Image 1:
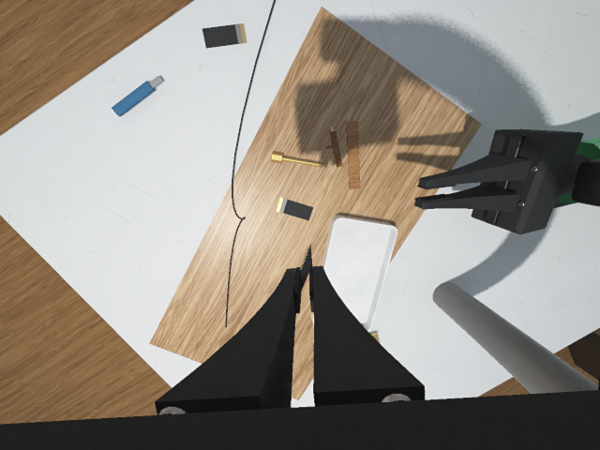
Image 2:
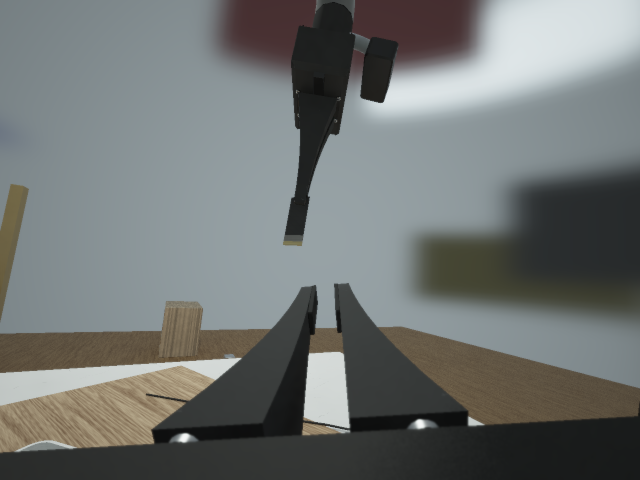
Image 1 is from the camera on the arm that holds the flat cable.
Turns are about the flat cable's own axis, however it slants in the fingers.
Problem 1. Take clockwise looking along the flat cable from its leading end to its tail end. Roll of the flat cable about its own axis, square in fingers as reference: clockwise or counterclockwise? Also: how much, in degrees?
27° counterclockwise

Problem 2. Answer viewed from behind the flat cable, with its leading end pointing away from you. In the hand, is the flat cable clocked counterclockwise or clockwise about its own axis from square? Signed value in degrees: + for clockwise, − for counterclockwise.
+27

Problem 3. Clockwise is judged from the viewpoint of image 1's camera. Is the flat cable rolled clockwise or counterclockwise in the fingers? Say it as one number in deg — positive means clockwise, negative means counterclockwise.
+27

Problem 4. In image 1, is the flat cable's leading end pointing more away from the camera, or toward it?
away

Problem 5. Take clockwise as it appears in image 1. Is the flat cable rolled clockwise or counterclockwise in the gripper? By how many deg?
27° clockwise
